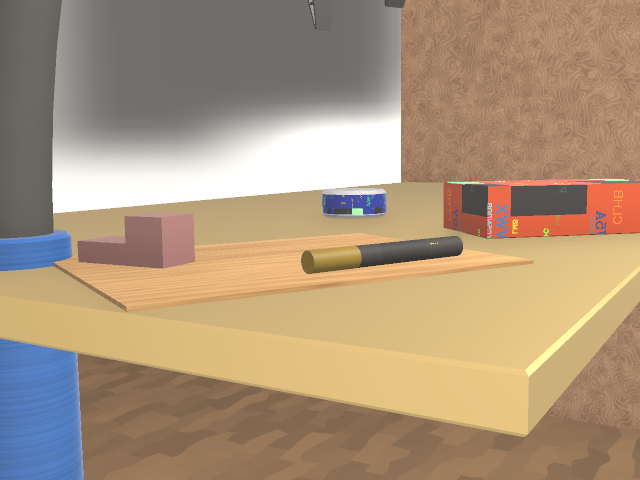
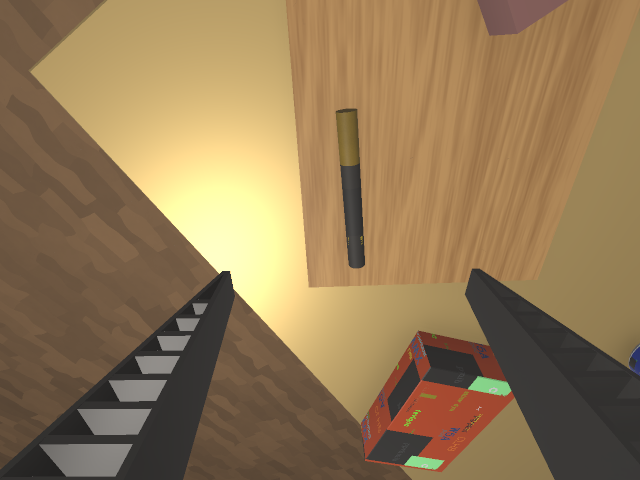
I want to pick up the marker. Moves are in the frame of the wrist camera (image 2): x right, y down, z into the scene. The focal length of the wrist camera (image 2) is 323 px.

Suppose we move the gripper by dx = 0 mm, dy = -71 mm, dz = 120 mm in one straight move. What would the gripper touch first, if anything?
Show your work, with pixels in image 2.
Path of the gripper's tip: (350, 282) to (335, 164)
Height above the table: 170 mm to 31 mm
Nothing is in the way.
Answer: Nothing
